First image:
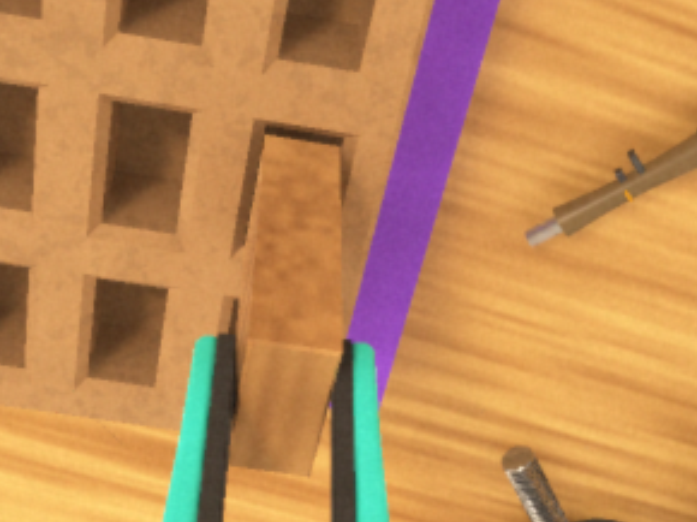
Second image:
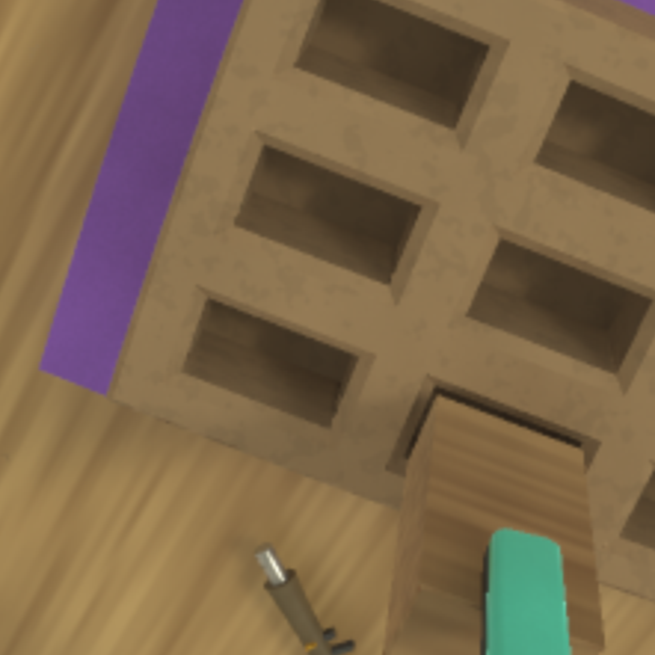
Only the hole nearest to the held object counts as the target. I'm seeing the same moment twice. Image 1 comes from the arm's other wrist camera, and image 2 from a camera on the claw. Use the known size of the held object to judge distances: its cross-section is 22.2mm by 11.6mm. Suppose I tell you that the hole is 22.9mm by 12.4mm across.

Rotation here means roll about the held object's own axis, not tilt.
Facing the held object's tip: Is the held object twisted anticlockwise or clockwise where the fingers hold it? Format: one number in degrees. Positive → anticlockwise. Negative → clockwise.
8
